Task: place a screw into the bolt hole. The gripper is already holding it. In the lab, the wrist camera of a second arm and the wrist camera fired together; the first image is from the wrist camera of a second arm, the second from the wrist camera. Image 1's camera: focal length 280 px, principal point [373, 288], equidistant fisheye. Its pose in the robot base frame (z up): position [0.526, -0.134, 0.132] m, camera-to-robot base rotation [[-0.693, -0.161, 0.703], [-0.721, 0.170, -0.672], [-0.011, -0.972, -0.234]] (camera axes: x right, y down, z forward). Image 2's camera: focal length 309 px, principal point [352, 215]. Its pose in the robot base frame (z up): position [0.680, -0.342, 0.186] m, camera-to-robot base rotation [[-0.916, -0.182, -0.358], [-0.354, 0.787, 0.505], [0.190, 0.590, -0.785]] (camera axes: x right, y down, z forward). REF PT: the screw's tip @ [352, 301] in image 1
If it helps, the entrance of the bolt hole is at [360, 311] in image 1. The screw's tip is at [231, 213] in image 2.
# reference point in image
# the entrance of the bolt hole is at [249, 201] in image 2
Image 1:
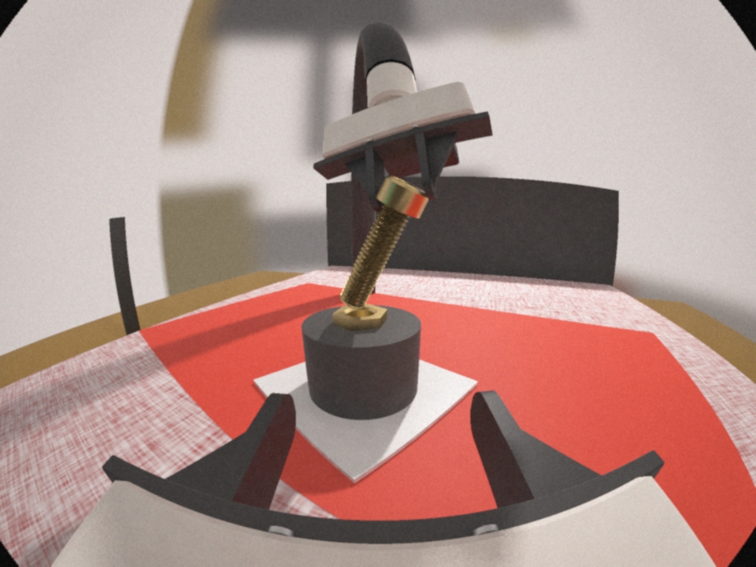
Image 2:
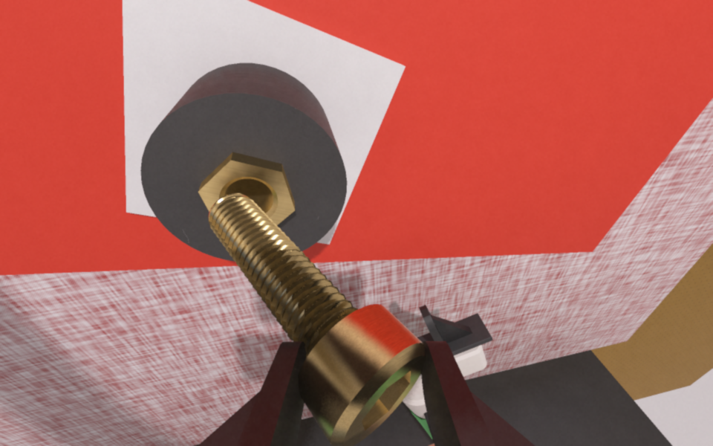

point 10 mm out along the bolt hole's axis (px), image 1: [360, 298]
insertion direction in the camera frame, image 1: [0.01, 0.97, 0.23]
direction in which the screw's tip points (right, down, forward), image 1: [-0.41, 0.81, 0.43]
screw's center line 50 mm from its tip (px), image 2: [294, 288]
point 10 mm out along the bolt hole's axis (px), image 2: [247, 214]
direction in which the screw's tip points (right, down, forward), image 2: [-0.64, -0.49, 0.60]
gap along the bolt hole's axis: 7.2 mm
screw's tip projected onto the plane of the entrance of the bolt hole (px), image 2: [233, 203]
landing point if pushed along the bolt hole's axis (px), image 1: [352, 310]
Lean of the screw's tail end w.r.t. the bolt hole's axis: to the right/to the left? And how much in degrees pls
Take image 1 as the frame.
right, 24 degrees
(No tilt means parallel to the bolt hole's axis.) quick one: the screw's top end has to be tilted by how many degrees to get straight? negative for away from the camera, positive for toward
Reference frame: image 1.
-16°
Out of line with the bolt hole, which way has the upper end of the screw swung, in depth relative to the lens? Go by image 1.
Toward the lens
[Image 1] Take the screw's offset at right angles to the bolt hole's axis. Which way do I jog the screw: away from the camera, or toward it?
toward
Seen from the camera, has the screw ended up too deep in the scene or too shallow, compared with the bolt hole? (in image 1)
Too deep
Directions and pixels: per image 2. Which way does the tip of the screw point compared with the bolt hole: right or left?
Left
